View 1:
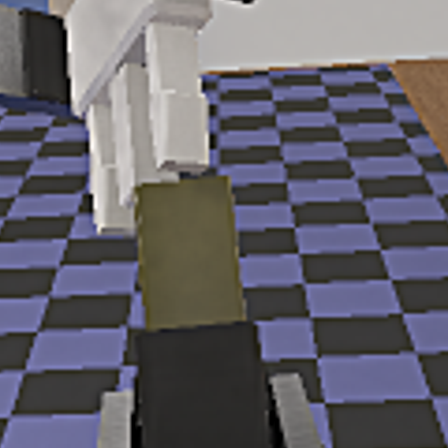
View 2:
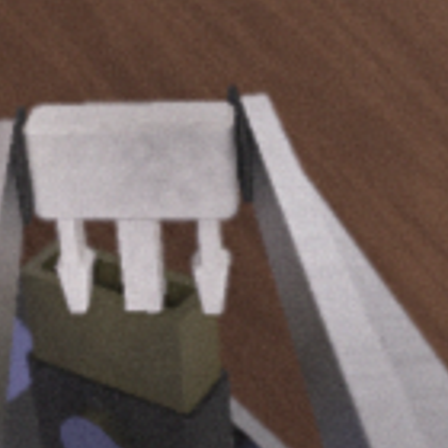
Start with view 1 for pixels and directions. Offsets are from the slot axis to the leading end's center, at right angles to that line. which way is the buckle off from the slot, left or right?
left

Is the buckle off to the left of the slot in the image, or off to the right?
It's off to the left.

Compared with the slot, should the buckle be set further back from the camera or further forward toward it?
Further back

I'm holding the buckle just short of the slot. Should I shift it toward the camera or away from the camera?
I should shift it away from the camera.
